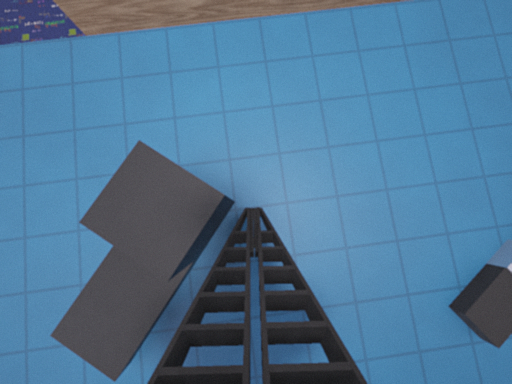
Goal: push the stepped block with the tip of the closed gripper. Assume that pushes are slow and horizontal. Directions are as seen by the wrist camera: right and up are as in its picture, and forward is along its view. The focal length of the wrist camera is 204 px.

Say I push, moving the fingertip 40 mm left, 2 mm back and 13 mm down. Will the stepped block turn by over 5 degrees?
Yes

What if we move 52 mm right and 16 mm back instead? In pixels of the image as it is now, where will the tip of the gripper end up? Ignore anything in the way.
[334, 212]

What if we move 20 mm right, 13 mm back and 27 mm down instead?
[283, 254]

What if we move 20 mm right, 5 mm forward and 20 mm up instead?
[280, 183]

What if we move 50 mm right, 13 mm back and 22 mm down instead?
[330, 246]

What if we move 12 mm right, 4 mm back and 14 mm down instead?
[271, 231]
